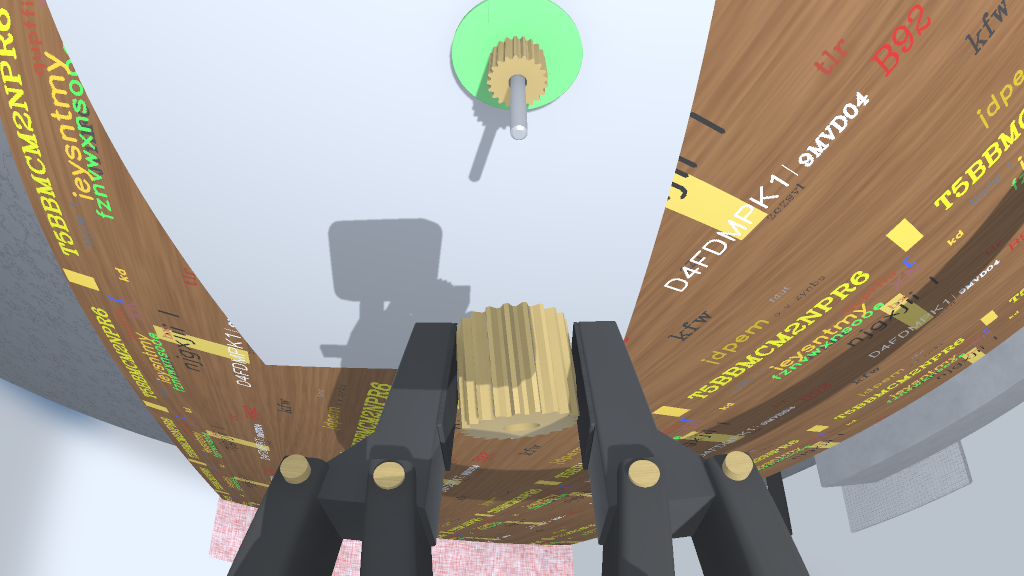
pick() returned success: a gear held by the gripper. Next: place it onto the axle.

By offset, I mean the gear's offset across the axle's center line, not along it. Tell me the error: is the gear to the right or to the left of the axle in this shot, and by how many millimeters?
To the left, 2.7 millimeters
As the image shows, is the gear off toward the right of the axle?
No
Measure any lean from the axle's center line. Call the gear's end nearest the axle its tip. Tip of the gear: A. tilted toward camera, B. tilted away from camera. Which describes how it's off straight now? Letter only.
A
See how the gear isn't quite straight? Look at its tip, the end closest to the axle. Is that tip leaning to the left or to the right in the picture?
Left
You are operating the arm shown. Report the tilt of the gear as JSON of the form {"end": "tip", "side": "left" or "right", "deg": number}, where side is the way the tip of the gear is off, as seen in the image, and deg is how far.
{"end": "tip", "side": "left", "deg": 5}
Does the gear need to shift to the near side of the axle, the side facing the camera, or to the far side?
far
